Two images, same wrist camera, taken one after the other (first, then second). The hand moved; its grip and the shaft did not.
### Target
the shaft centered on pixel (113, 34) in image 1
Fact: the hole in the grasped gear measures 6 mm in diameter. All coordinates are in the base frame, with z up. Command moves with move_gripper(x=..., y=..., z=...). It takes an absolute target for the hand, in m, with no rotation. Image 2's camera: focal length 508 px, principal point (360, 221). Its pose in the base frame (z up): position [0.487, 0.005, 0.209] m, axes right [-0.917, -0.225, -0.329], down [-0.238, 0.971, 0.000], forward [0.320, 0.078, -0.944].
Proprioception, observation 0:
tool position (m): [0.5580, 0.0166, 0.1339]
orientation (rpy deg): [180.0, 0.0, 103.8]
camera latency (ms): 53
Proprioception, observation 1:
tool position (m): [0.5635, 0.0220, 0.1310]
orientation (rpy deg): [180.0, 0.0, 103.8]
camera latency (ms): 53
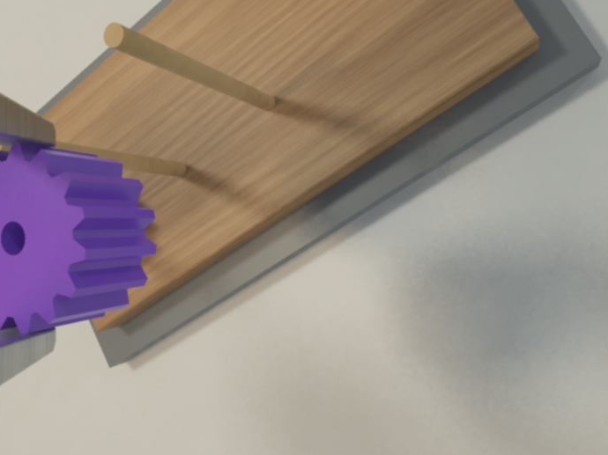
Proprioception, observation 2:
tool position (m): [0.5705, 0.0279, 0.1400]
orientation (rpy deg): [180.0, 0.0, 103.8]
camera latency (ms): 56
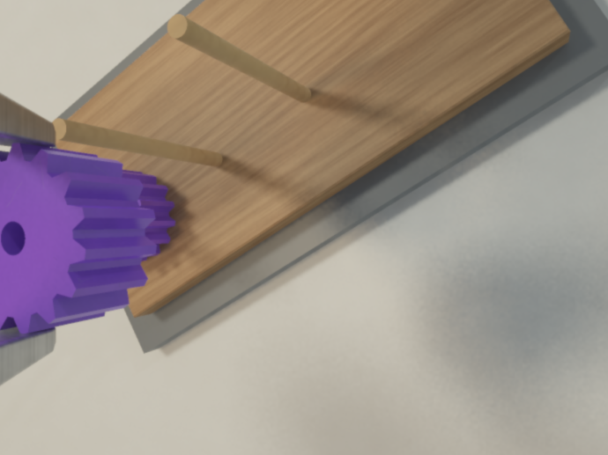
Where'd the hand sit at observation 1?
[0.5635, 0.0220, 0.1310]
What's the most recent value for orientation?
[180.0, 0.0, 103.8]
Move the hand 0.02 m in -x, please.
move_gripper(x=0.5505, y=0.0279, z=0.1400)
